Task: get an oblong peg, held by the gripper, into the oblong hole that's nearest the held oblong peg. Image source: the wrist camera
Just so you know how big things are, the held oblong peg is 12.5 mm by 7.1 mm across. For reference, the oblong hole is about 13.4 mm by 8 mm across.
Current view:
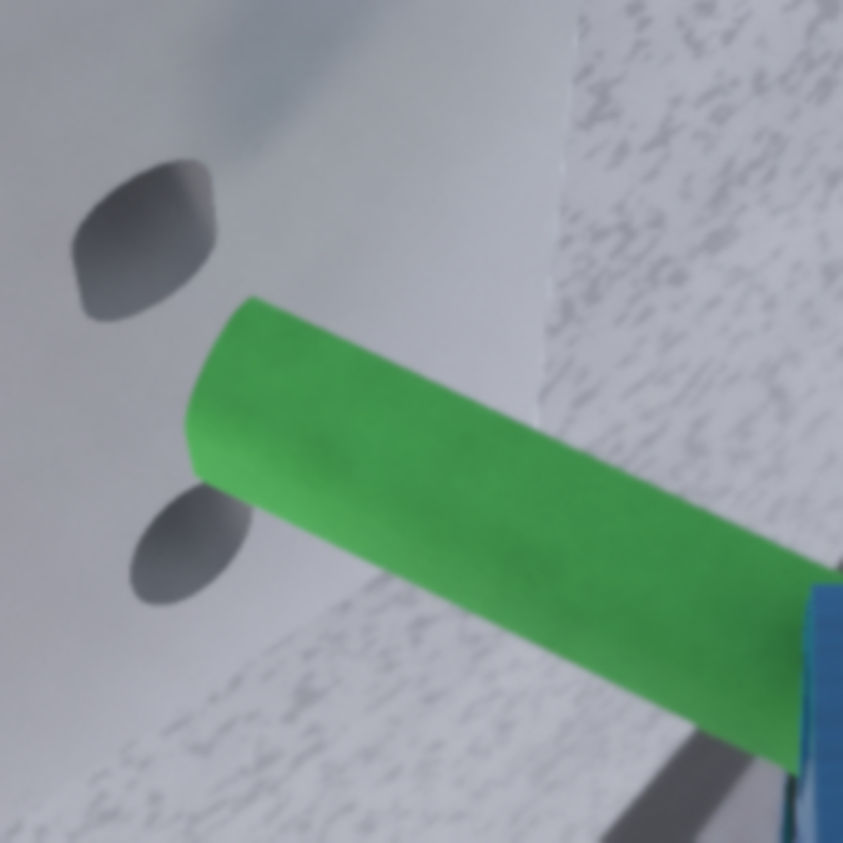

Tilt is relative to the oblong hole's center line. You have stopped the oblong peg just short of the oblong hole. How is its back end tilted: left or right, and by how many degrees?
Right, 30°
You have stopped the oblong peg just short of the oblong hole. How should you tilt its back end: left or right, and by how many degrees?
Left, 30°
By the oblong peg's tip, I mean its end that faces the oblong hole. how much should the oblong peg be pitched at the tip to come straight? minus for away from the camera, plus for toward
-8°
